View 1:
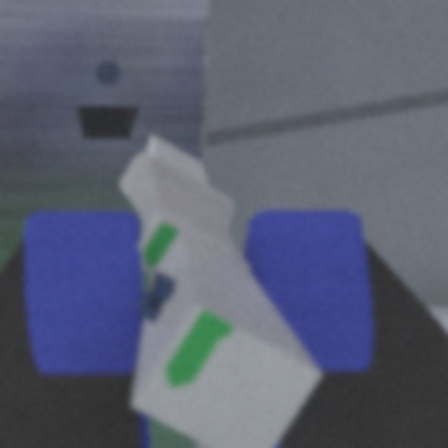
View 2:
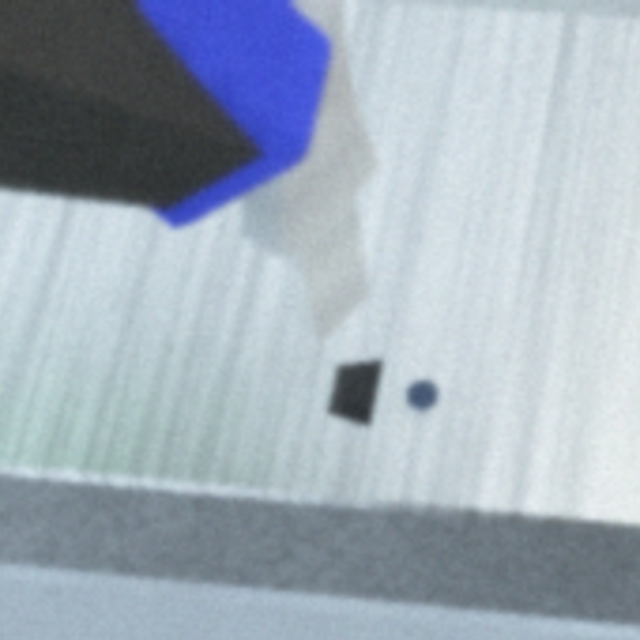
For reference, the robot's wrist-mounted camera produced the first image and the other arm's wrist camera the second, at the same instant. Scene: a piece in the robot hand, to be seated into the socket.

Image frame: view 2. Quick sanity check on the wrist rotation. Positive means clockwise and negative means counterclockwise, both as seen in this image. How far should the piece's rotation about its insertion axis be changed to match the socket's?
-30°
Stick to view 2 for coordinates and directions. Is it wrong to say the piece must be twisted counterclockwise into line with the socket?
No
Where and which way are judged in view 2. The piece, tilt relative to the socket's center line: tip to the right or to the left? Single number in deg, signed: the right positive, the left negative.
0
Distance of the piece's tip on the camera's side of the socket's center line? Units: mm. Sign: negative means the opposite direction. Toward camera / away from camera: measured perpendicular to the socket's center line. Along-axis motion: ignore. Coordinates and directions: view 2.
4
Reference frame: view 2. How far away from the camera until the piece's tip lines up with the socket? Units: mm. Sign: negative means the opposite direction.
4
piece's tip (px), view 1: (168, 159)
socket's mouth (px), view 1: (107, 122)
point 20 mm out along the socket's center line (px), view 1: (119, 194)
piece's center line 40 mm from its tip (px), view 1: (217, 350)
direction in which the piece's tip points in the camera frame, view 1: [-0.10, -0.28, 0.95]
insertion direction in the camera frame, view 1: [-0.10, -0.28, 0.95]
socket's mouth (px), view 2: (354, 391)
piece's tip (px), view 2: (328, 315)
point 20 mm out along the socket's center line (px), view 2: (321, 150)
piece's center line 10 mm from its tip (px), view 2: (308, 185)
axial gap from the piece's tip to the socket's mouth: 12 mm
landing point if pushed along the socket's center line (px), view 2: (347, 446)
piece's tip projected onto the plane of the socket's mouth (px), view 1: (158, 119)
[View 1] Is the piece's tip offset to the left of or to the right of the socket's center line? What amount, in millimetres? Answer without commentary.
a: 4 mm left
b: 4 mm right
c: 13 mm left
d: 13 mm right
b
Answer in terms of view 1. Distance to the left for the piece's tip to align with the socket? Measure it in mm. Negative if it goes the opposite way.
4
